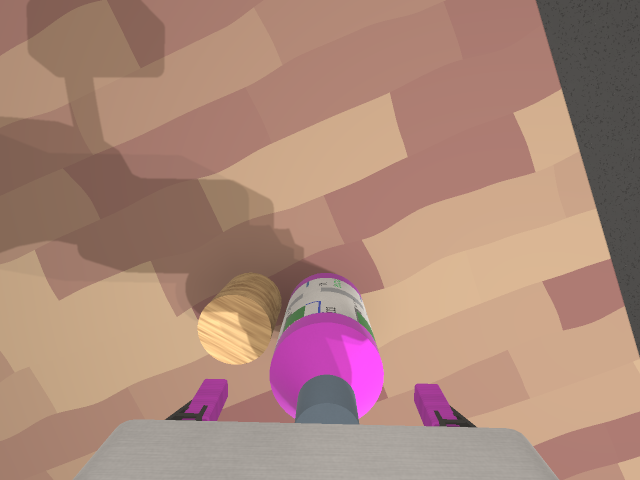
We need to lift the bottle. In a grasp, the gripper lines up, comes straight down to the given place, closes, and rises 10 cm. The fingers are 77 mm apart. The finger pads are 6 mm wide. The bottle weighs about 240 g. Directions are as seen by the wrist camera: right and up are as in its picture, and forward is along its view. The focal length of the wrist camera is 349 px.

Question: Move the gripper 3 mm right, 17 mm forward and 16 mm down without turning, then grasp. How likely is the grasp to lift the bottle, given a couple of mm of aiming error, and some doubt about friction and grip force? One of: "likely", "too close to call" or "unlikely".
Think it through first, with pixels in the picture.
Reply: Open fingertips: (243, 407) and (410, 411)
Their height above the table: 128 mm
Way in: clear.
The fingers overlap it by 16 mm from their tips.
Width at the pads: 27 mm
Once gripped, the pads press on it head-on.
Weight: about 240 g
Center of mass: (326, 341), 0 mm horizontally from the middle of where it's gripped
The pads can hold that.
Answer: likely
